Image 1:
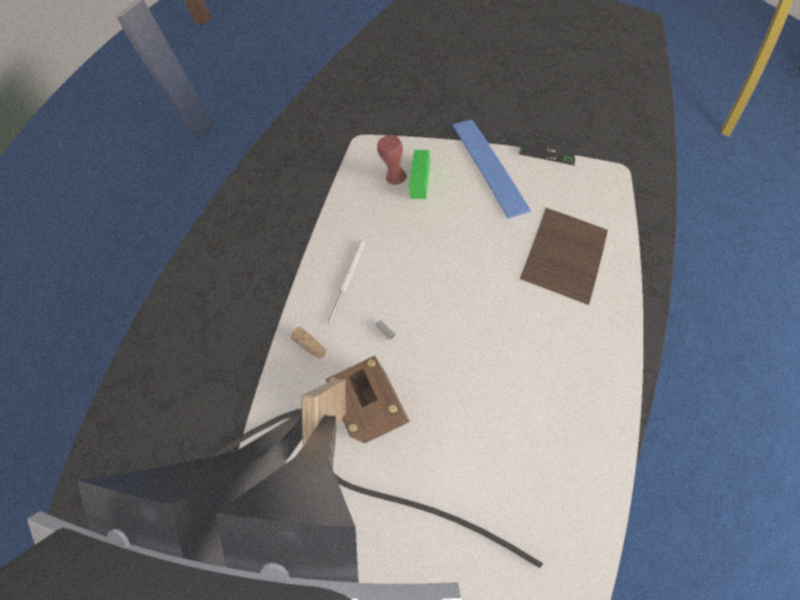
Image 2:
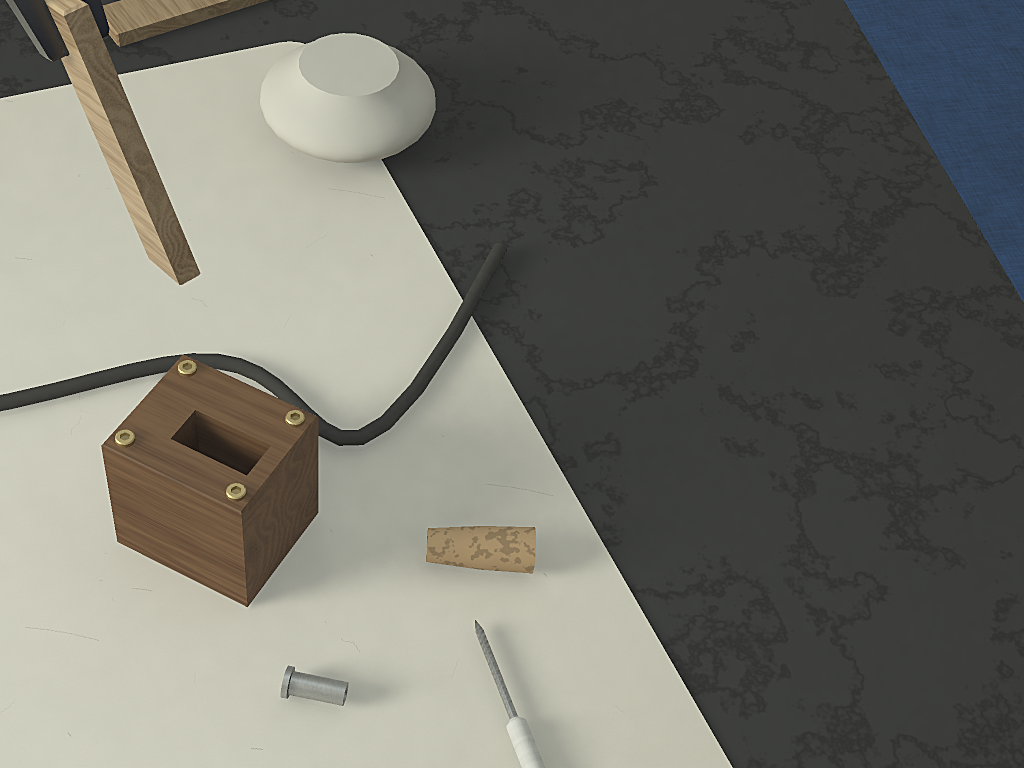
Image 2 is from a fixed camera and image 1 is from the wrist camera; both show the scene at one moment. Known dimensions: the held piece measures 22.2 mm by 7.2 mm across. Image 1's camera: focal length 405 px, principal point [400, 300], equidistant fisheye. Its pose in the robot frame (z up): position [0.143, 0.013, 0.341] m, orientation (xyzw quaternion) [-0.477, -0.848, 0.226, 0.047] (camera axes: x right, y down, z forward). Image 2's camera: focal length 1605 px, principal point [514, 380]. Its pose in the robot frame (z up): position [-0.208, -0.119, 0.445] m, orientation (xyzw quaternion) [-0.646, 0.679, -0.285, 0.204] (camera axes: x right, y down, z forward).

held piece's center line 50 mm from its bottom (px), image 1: [326, 407]
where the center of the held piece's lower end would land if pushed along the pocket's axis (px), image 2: [188, 401]
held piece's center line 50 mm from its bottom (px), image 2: [114, 125]
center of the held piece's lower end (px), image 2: [175, 268]

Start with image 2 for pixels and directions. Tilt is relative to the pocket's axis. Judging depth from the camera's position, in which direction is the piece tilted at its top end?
Away from the camera's position

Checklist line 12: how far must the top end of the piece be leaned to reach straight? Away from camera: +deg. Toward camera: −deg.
-14°
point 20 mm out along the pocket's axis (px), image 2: [217, 402]
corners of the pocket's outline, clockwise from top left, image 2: [195, 409], [271, 445], [246, 475], [170, 438]

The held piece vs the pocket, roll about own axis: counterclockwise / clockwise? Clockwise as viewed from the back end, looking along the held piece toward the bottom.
clockwise
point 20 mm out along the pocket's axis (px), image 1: [356, 381]

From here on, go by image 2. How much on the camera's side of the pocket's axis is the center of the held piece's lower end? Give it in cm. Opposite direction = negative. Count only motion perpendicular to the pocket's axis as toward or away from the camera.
-1.83

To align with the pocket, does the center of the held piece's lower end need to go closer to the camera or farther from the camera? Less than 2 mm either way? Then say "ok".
closer
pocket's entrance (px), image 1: [362, 387]
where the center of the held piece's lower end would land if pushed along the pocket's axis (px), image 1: [361, 412]
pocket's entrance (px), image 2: [220, 442]
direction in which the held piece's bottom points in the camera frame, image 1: [0.00, 0.11, 0.99]
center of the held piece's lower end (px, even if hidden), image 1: [340, 396]
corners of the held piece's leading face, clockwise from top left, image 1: [335, 380], [344, 380], [344, 412], [335, 411]
